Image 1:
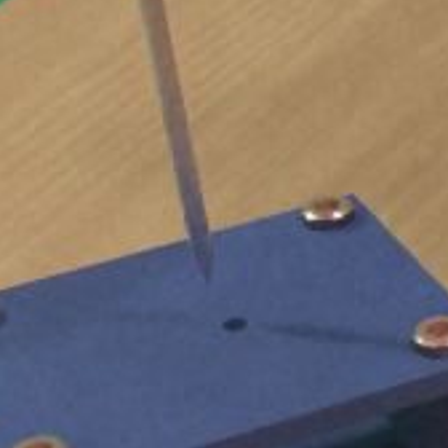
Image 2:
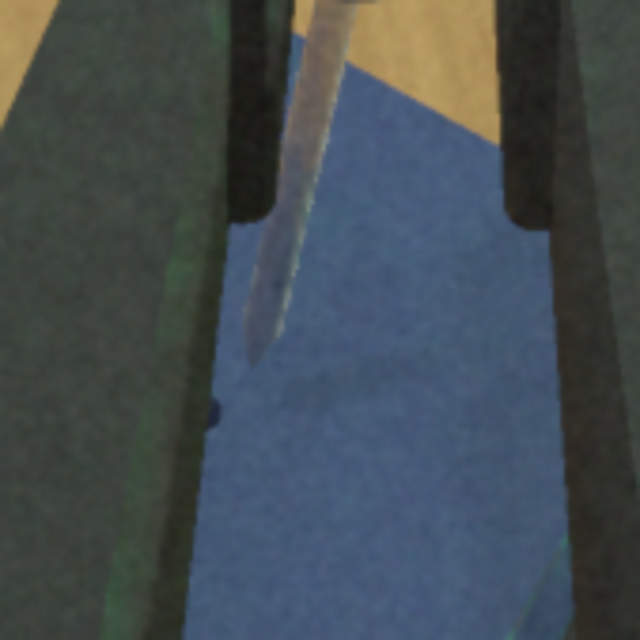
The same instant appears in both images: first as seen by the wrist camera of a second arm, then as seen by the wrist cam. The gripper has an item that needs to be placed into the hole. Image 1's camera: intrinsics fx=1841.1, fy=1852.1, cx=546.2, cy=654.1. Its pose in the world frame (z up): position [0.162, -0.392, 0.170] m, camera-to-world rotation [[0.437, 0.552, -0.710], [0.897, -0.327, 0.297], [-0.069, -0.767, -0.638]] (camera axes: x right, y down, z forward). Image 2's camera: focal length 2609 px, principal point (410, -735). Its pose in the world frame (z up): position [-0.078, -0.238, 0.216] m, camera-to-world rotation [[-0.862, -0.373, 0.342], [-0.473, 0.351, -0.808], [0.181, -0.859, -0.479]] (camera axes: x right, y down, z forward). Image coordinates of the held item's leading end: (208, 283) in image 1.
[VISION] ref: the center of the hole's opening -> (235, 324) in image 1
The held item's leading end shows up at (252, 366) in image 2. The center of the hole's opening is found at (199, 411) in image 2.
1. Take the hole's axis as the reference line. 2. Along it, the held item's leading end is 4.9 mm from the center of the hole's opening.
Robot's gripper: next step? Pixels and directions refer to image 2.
Shift the item 0.28 cm to the left and 0.06 cm nearer to the camera. Then slide it straight in.
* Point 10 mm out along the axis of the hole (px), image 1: (219, 248)
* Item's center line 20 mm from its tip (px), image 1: (175, 122)
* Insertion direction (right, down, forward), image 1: [0.07, 0.77, 0.64]
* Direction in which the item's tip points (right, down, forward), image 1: [0.07, 0.77, 0.64]
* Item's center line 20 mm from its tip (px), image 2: (300, 159)
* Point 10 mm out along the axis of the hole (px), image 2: (221, 313)
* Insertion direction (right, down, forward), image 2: [-0.18, 0.86, 0.48]
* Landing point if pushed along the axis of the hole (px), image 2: (241, 413)
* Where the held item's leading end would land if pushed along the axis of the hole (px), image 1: (216, 319)
